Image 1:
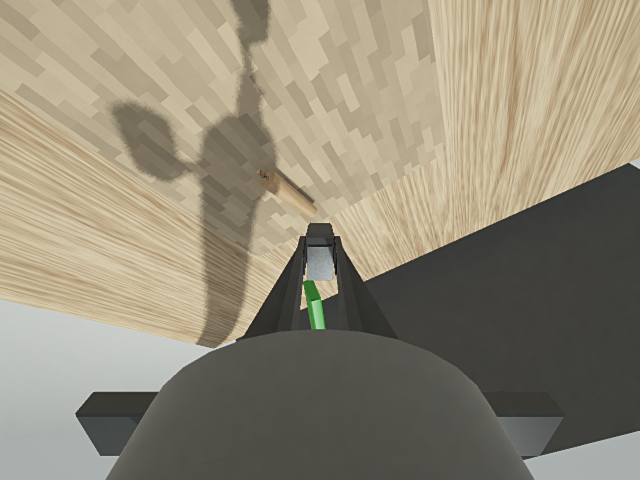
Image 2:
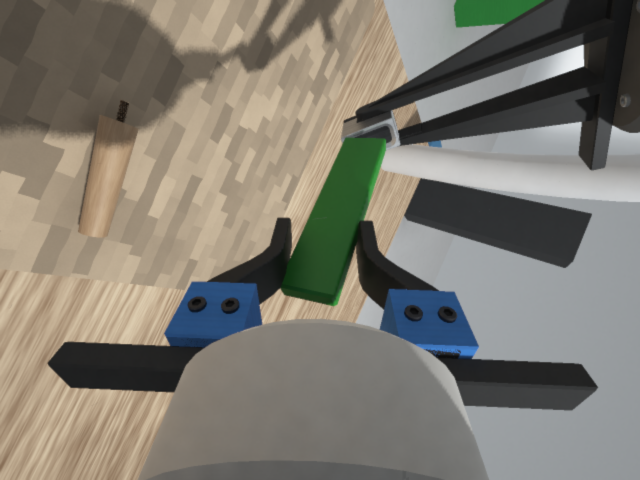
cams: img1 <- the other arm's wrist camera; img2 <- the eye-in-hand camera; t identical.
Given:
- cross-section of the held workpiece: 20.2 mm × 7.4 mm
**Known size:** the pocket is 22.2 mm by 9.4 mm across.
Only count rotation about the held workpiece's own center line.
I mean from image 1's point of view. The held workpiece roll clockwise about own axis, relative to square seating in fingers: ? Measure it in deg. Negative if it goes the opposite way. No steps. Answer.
+12
